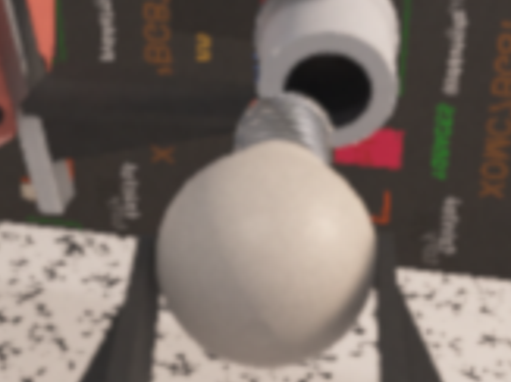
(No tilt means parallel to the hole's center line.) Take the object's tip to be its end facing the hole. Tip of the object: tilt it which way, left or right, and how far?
3° to the left
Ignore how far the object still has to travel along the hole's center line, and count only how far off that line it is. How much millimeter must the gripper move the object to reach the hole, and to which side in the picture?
8 mm to the right
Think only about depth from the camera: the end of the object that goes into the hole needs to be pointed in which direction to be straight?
Toward the camera
